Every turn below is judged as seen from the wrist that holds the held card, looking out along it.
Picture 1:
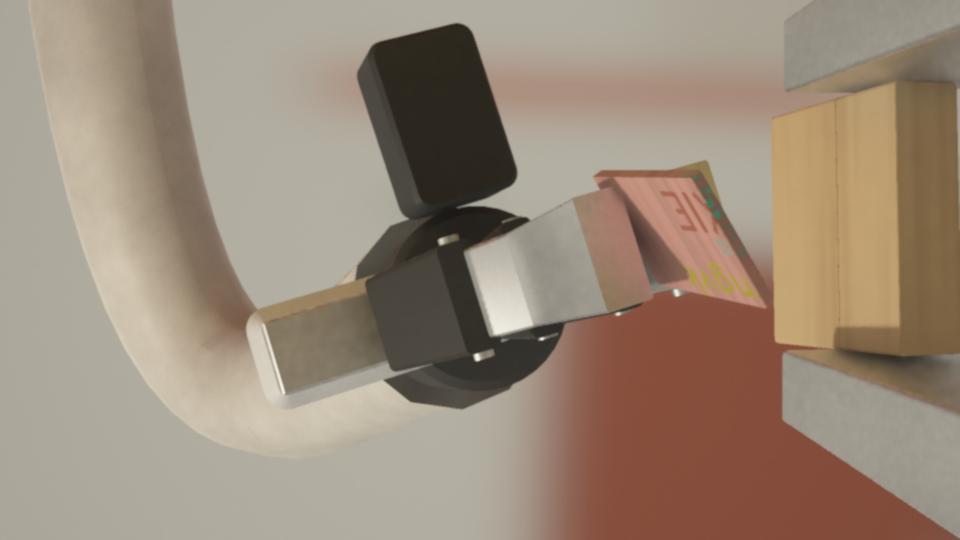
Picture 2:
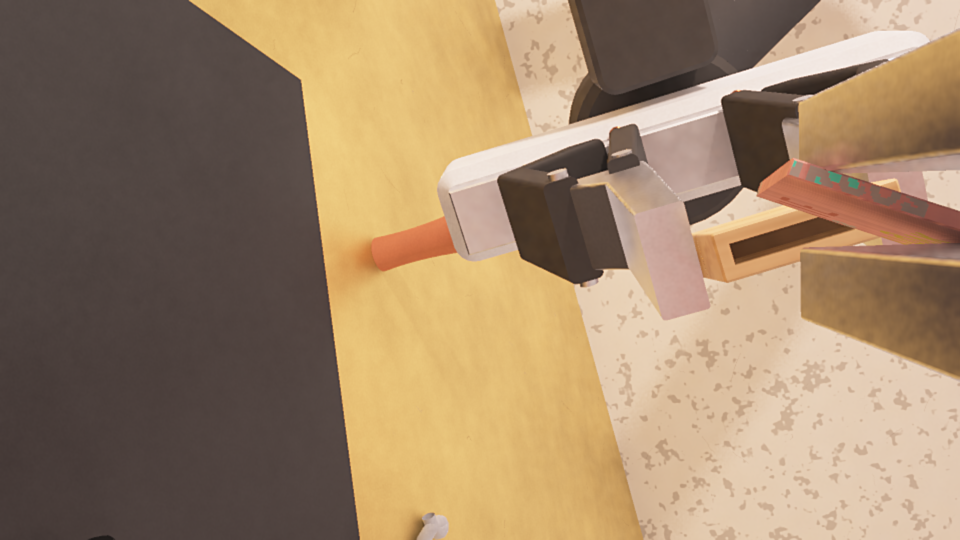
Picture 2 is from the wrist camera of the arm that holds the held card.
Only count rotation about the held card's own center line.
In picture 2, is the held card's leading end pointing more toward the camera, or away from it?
away
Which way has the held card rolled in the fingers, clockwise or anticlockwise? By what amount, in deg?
20° clockwise
